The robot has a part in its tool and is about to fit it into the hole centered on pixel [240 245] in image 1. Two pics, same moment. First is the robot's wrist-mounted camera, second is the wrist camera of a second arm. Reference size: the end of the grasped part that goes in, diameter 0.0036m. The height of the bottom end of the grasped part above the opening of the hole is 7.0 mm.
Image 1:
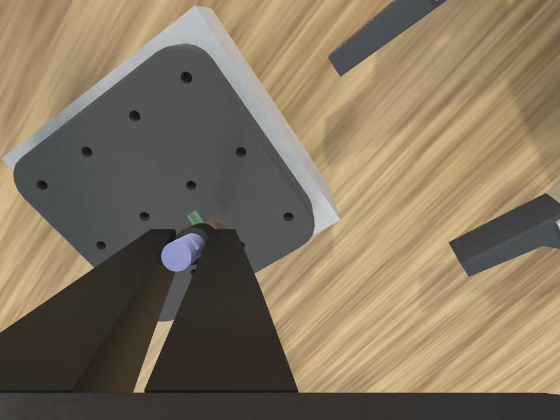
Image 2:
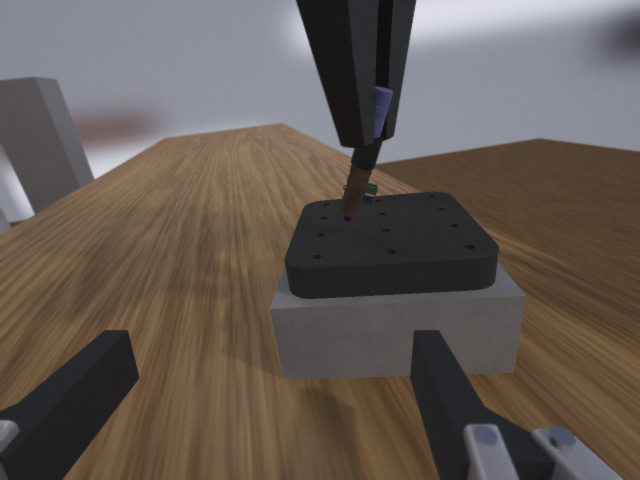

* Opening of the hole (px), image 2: [320, 235]
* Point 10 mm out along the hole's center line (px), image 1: [238, 258]
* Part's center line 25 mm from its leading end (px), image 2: [359, 174]
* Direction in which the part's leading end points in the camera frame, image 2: [-0.20, 0.78, 0.59]
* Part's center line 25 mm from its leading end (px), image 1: [204, 238]
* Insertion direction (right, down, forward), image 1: [0.00, -0.42, 0.91]
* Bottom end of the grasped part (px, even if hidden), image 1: [216, 230]
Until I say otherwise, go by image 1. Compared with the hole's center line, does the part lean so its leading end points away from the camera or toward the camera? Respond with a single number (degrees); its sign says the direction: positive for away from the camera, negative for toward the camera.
21
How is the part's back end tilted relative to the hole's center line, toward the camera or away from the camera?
Toward
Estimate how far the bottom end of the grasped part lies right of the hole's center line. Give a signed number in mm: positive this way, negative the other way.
-11
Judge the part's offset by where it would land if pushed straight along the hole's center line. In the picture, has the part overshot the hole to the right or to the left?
It has overshot to the left.
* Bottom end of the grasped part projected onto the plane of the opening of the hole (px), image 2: [347, 232]
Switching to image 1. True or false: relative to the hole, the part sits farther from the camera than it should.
False
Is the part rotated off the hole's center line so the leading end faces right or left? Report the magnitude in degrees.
6° right
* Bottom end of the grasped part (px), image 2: [346, 219]
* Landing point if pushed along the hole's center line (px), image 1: [219, 222]
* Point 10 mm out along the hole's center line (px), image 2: [318, 216]
